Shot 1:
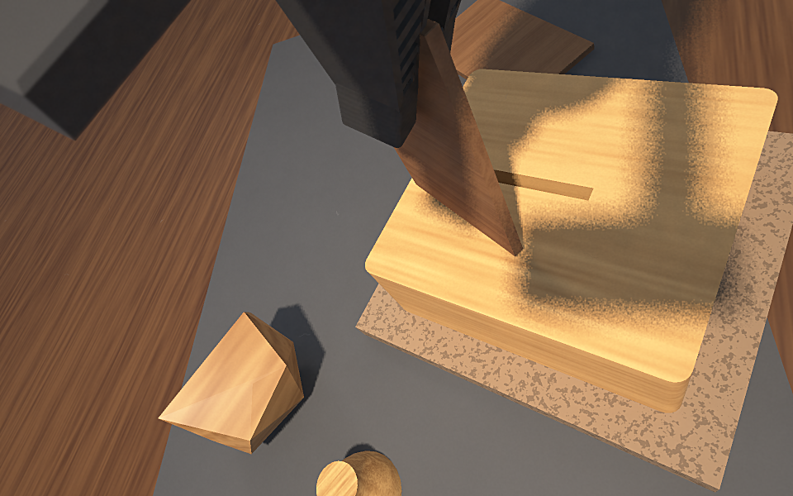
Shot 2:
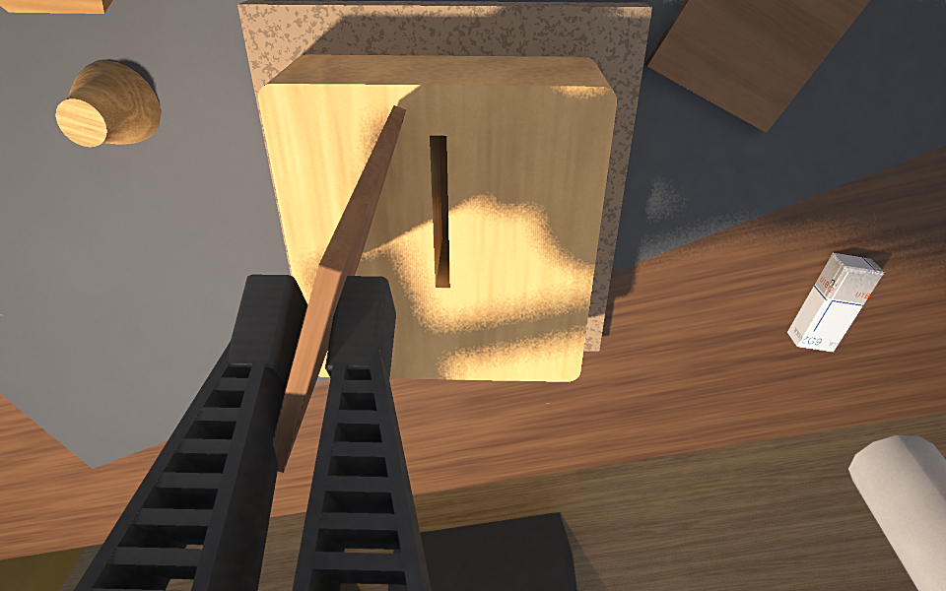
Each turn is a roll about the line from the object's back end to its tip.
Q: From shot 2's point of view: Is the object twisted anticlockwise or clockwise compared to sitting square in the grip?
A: clockwise
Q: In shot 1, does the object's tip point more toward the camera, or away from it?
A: away
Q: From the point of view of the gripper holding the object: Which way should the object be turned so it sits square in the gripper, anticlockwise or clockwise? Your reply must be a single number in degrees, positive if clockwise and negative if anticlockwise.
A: -20.2
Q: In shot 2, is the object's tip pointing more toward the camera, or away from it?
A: away
